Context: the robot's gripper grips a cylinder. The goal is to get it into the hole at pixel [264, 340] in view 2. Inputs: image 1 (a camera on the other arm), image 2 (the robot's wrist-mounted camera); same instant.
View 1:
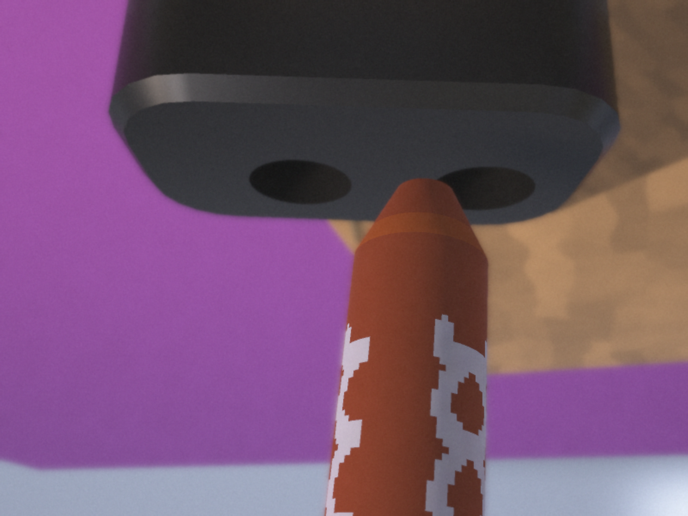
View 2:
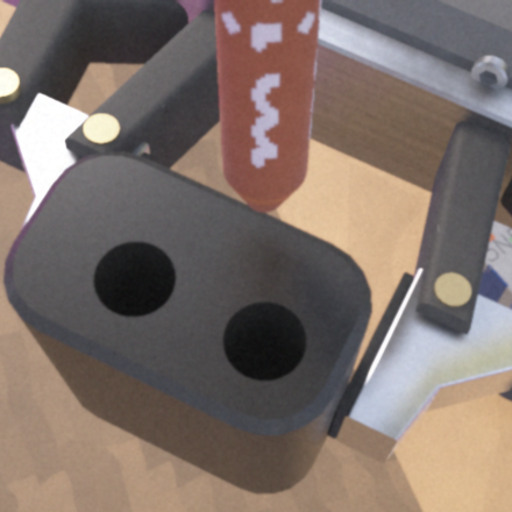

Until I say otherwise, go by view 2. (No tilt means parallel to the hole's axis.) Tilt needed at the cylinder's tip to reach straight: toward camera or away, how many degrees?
Away, 9°
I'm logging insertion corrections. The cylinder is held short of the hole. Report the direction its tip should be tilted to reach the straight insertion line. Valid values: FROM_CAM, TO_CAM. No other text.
FROM_CAM
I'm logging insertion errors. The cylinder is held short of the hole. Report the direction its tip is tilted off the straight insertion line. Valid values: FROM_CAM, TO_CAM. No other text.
TO_CAM
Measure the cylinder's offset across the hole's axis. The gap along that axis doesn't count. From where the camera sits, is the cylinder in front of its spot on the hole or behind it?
behind
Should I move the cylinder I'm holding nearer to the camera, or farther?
I should move it nearer.
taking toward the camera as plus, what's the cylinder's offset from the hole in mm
-12.6 mm
